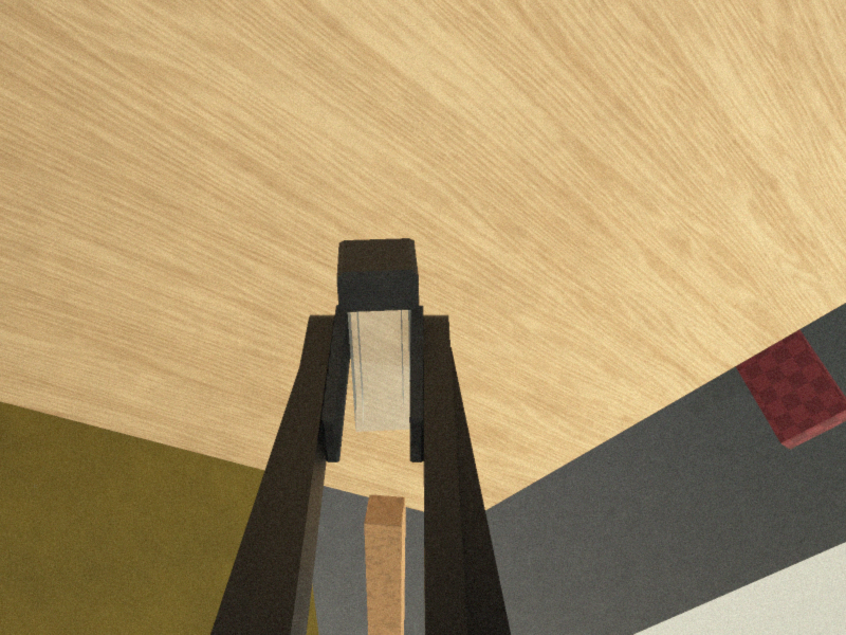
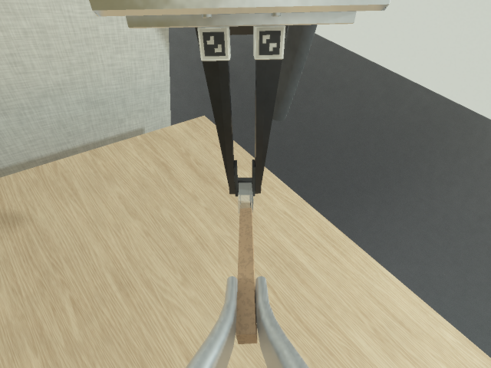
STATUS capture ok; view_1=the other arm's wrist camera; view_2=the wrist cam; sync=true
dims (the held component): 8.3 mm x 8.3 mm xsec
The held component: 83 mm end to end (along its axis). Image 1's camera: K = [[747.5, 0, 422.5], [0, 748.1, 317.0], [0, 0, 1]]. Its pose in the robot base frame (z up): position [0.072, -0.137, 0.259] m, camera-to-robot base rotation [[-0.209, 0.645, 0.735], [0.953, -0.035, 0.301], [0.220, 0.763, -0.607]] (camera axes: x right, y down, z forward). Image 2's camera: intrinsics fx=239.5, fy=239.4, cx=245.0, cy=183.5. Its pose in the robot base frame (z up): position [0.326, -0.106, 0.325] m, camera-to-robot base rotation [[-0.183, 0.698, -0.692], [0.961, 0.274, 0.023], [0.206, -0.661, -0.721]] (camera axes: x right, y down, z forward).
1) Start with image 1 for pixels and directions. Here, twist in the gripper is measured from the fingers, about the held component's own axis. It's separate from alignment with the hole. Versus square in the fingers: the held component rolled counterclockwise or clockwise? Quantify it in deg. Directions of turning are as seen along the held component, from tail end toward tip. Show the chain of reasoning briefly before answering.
Across its tip, its midline runs from (366, 508) to (403, 511)
Square in the fingers, that would run from (366, 509) to (403, 509)
So it's rolled about 6° counterclockwise
Answer: 6° counterclockwise
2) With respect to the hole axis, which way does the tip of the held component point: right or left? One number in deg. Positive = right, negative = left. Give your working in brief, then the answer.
Tip at (385, 509)
30 mm back along its center line: (386, 590)
If it were straight, that would be at (389, 596)
The difference has a component of 2.7 px left
At about 4.1 px/mm, that's 2.7 / 4.1 = 0.7 mm
Its tail end leans asin(0.7 / 30) = 1° that way, so its tip points right
Answer: 1
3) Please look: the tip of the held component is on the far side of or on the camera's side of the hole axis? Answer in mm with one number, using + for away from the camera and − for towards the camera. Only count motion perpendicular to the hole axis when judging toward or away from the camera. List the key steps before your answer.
Image 1: tip at (385, 509), hole at (383, 412)
Image 2: tip at (246, 212), hole at (245, 207)
Let g be the gap along the axis, d the offset away from image 1's camera, and s the offset to the right in image 1
s ≈ -0.5 mm
In image 1 it looks 21.5 mm out along the axis: 0.77 g - 0.64 d = 21.5
In image 2 it looks 3.6 mm out along the axis: 0.57 g + 0.82 d + 0.07 s = 3.6
Solving: g = 20.0 mm, d = -9.5 mm
Answer: -9.5
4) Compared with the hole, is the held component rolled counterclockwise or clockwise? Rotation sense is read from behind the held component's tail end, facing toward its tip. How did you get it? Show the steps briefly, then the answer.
Across its tip, its midline runs from (366, 508) to (403, 511)
Matched to the hole, that would run from (366, 510) to (403, 508)
So it's rolled about 9° counterclockwise
Answer: Counterclockwise
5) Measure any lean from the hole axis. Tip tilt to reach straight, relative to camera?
3° away from the camera.
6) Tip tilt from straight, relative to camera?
3° toward the camera.
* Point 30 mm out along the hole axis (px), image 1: (387, 508)
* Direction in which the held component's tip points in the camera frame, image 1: [0.02, -0.81, -0.59]
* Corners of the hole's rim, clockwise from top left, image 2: (240, 202), (251, 202), (250, 211), (240, 211)
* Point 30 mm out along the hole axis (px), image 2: (246, 232)
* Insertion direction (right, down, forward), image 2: [-0.02, -0.48, 0.87]
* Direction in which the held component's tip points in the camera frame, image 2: [0.00, -0.53, 0.85]
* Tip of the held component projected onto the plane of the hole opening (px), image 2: (245, 197)
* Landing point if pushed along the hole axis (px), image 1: (382, 441)
